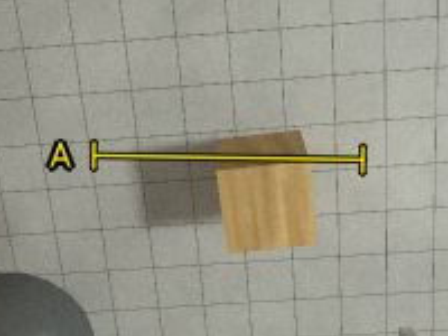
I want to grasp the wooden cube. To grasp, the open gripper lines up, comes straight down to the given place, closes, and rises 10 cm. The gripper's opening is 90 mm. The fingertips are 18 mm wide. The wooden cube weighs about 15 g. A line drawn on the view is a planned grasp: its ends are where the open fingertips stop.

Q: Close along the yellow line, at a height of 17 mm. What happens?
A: It's held firmly, and lifts cleanly.
